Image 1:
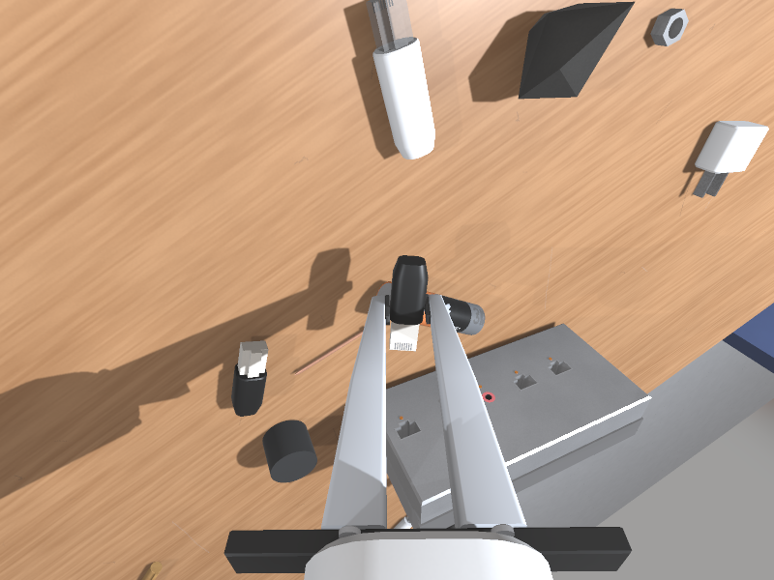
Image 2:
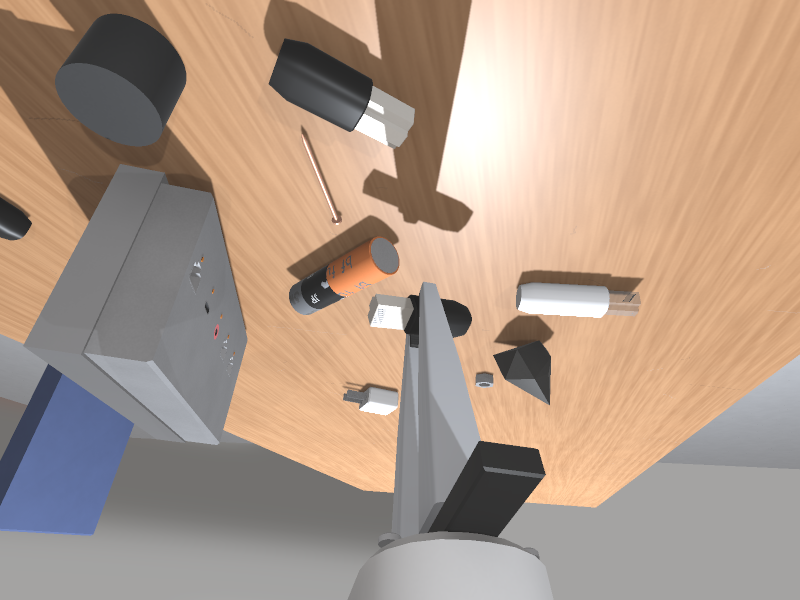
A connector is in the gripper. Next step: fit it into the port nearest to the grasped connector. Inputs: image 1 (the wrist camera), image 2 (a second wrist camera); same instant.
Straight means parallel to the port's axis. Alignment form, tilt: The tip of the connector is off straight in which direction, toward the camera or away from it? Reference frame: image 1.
The tip is off straight by 12.6° toward the camera.
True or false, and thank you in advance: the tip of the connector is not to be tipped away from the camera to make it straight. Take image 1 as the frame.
False
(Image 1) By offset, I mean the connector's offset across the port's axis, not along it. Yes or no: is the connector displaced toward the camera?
Yes
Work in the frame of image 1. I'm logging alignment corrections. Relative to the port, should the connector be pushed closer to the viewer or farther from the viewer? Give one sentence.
It should be pushed farther from the viewer.
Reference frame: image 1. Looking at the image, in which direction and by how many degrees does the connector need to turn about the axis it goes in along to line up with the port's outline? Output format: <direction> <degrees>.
counterclockwise 23.8
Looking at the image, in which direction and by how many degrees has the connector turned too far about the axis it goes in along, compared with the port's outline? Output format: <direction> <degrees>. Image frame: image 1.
clockwise 23.8
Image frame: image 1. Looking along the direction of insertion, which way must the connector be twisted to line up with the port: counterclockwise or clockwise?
counterclockwise
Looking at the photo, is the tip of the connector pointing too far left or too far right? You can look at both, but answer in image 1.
It's pointing too far left.
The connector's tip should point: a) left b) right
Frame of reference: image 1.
b
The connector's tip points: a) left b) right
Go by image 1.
a
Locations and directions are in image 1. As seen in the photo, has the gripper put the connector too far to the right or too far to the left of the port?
It has put it too far to the left.
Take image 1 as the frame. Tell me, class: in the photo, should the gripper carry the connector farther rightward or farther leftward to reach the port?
It should carry it farther rightward.
